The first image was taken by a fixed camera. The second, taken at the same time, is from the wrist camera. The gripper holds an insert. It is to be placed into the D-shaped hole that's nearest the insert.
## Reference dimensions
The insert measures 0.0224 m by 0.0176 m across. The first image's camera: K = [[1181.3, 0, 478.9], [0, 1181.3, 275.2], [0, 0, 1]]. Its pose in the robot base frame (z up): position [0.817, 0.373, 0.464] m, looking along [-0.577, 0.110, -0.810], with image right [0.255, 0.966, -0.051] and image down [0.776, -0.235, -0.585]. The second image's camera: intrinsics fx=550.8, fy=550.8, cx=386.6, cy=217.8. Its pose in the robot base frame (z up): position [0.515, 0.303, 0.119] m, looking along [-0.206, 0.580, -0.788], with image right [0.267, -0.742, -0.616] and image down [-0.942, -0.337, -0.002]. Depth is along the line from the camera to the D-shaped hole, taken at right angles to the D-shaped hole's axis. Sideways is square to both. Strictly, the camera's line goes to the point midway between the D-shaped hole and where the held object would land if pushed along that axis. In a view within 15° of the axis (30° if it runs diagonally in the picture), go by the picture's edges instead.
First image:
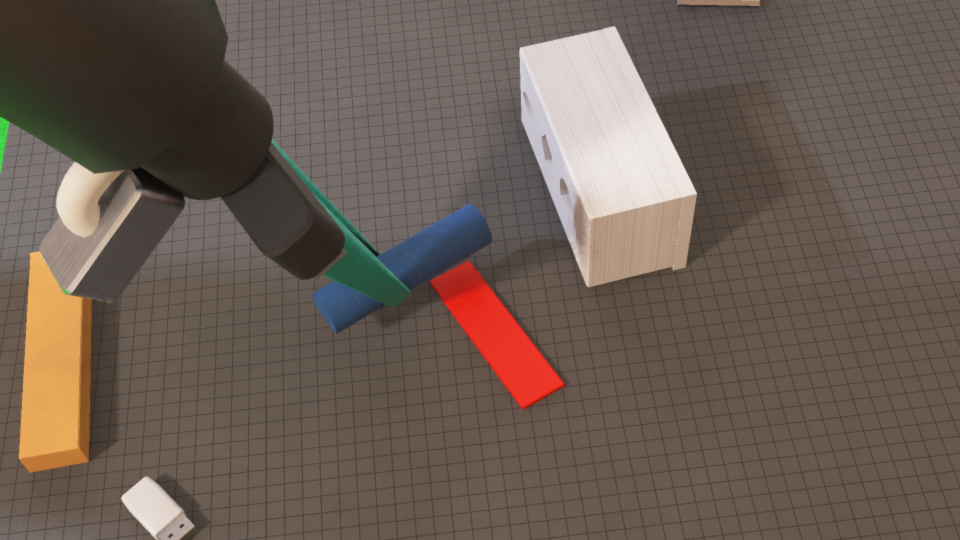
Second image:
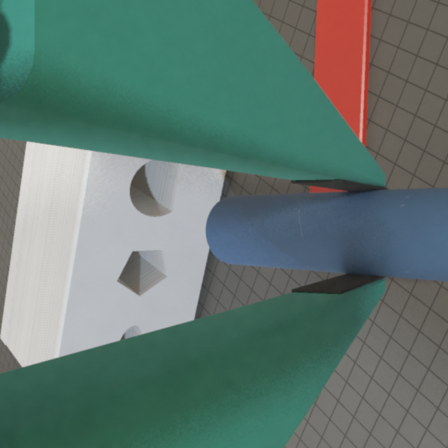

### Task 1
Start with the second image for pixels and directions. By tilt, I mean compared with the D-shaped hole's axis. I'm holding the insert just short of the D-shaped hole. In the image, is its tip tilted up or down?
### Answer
Down
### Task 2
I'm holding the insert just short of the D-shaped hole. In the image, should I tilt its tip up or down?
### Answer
Up
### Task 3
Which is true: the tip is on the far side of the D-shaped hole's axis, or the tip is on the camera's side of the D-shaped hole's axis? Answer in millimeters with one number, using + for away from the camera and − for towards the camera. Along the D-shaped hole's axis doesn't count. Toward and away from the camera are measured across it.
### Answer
1.8
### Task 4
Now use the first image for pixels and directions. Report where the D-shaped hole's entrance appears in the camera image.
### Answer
x=566, y=200
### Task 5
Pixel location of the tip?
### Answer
x=479, y=224
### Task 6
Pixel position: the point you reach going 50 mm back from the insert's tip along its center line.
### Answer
x=393, y=273
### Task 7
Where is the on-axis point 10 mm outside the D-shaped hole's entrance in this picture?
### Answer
x=547, y=205
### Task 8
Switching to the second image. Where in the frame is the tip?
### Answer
x=235, y=229
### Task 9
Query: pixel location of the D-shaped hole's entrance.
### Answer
x=160, y=187
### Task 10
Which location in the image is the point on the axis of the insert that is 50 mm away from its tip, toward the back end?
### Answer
x=350, y=232
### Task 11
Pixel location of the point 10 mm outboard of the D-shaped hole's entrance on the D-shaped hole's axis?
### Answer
x=174, y=196
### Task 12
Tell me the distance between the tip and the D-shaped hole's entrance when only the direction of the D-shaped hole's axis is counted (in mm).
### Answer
44.9 mm
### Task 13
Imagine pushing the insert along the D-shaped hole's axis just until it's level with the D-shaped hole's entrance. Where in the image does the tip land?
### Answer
x=165, y=188
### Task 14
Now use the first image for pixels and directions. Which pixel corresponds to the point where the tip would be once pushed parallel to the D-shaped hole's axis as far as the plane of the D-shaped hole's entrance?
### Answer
x=566, y=203
